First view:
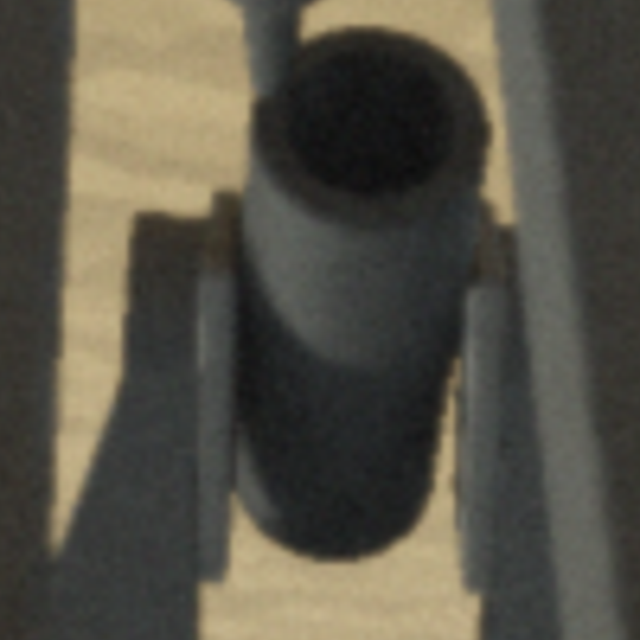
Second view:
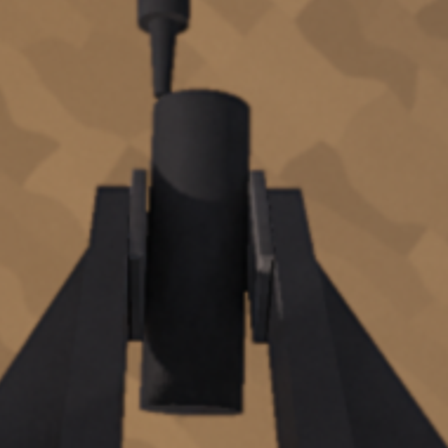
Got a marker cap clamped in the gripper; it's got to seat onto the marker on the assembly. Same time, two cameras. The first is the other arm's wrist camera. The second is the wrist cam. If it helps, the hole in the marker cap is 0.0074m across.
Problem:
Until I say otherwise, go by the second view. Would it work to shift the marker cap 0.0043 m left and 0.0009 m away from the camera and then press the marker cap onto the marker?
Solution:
Yes. It's already straight, so go ahead.
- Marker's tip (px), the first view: (271, 78)
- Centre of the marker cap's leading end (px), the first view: (370, 122)
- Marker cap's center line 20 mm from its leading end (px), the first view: (345, 352)
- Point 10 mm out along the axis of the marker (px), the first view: (268, 208)
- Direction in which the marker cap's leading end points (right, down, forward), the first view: [0.01, -0.66, -0.75]
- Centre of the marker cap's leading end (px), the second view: (202, 106)
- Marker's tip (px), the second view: (162, 96)
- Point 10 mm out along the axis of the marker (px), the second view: (160, 185)
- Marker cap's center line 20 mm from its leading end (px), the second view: (195, 292)
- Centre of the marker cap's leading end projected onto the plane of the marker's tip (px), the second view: (202, 93)
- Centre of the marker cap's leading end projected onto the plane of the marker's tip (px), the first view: (371, 101)
